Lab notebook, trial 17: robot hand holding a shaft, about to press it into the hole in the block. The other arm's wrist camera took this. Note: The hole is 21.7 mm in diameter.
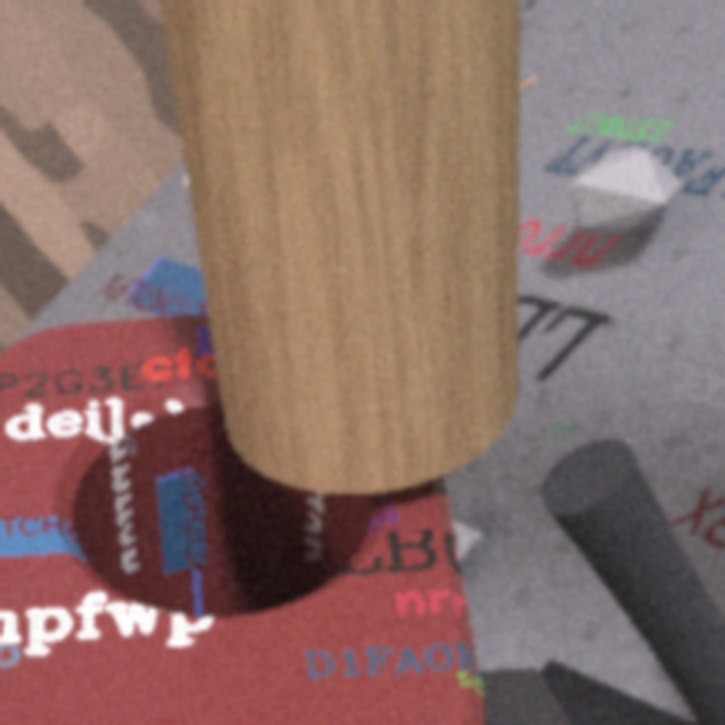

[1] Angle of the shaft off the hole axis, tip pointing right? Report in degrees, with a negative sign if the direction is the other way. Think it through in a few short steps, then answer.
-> Tip at (369, 401)
20 mm back along its center line: (349, 135)
If it were straight, that would be at (384, 148)
The difference has a component of 34.6 px left
At about 16.12 px/mm, that's 34.6 / 16.12 = 2.1 mm
Its tail end leans asin(2.1 / 20) = 6° that way, so its tip points right
Answer: +6
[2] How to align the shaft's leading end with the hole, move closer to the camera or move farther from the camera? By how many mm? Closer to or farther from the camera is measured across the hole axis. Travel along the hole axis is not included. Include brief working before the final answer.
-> Tip at (369, 401), hole at (220, 493)
Gap along the axis ≈ 1.6 mm
Pushed straight in, it lands at (368, 418)
Its miss has a component of 72.9 px farther from the camera
Scale that way ≈ 9.55 px/mm
Offset = 72.9 / 9.55 = 7.6 mm
Answer: 7.6 mm closer
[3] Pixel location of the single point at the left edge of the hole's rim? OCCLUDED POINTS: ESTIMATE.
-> (70, 495)
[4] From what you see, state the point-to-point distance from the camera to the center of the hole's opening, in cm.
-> 11.6 cm
